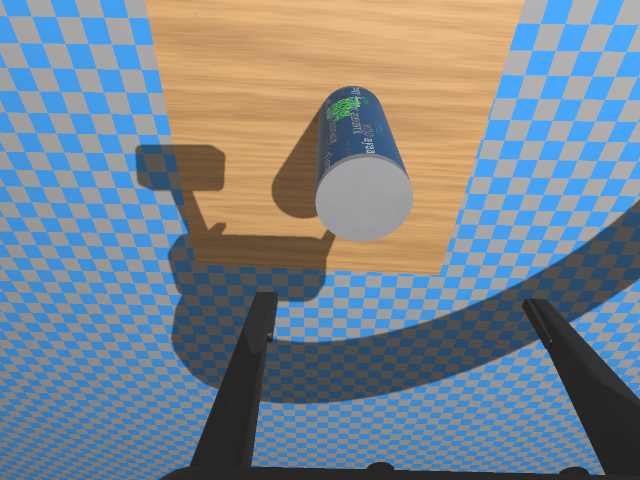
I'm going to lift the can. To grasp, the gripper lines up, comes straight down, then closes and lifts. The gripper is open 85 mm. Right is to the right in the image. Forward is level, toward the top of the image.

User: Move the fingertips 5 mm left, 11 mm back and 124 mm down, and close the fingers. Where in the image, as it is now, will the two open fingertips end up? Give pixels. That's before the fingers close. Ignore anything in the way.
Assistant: (291, 167) and (426, 171)

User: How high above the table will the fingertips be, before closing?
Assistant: 94 mm

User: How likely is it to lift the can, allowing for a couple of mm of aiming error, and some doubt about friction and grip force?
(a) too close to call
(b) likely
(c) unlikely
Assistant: b

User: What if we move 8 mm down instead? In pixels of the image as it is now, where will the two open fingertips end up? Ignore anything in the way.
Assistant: (280, 279) and (513, 285)

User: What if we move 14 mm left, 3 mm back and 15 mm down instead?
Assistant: (245, 271) and (466, 277)
